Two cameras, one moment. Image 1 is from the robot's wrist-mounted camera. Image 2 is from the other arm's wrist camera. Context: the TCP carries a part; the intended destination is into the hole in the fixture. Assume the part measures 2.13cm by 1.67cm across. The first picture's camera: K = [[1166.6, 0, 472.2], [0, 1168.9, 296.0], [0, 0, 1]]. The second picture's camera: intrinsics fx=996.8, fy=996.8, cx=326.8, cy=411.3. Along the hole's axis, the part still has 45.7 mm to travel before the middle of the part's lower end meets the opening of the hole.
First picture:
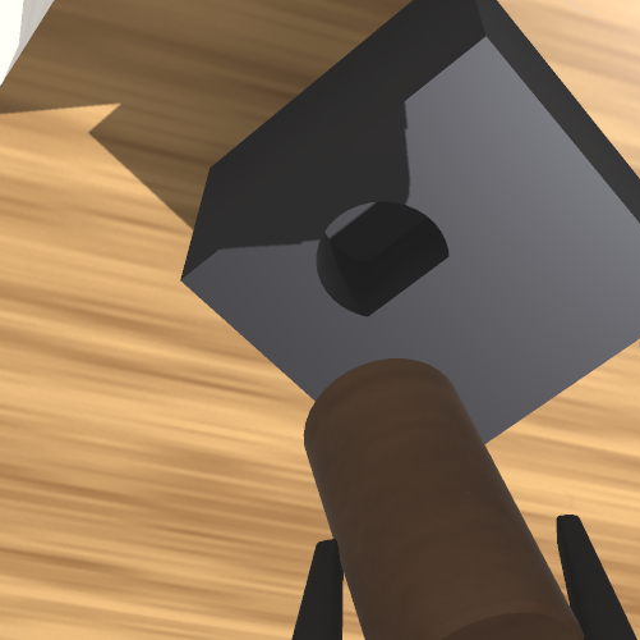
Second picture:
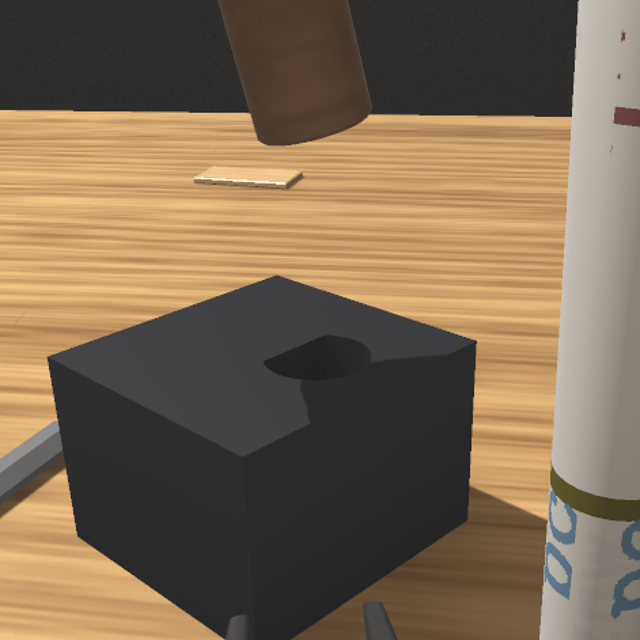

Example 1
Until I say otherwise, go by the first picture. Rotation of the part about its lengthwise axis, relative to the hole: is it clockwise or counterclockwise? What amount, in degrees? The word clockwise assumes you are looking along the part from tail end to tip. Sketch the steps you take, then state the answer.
Across its tip, its midline runs from [309, 441] to [453, 406]
Matched to the hole, that would run from [328, 470] to [437, 375]
So it's rolled about 35° clockwise
Answer: 35° clockwise

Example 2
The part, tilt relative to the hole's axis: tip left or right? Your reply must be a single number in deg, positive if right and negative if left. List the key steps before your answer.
Tip at [382, 423]
30 mm back along its center line: [448, 580]
If it were straight, that would be at [387, 587]
The difference has a component of 61.1 px right
At about 9.04 px/mm, that's 61.1 / 9.04 = 6.8 mm
Its tail end leans asin(6.8 / 30) = 13° that way, so its tip points left
Answer: -13

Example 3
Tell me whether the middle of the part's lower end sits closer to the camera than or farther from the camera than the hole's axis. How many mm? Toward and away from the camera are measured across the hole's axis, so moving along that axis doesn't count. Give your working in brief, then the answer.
The first picture: tip at [382, 423], hole at [383, 261]
The second picture: tip at [315, 126], hole at [317, 356]
Let g be the gap along the axis, d the offset away from the first picture's camera, and s the offset to the right in the first picture
s ≈ -0.9 mm
In the first picture it looks 21.3 mm out along the axis: 0.49 g + 0.87 d = 21.3
In the second picture it looks 41.2 mm out along the axis: 0.91 g + 0.41 d - 0.04 s = 41.2
Solving: g = 45.8 mm, d = -1.3 mm
Answer: 1.3 mm closer
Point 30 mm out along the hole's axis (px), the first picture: [386, 362]
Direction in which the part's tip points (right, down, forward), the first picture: [-0.31, -0.50, 0.81]
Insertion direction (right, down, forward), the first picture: [-0.08, -0.51, 0.86]
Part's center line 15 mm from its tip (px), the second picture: [293, 41]
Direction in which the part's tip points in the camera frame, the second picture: [0.25, 0.85, 0.47]
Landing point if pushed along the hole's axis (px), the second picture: [322, 358]
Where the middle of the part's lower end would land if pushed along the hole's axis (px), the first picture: [377, 256]

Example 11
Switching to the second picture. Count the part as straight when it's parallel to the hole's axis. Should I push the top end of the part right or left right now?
Right

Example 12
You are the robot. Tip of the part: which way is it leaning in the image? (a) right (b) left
a
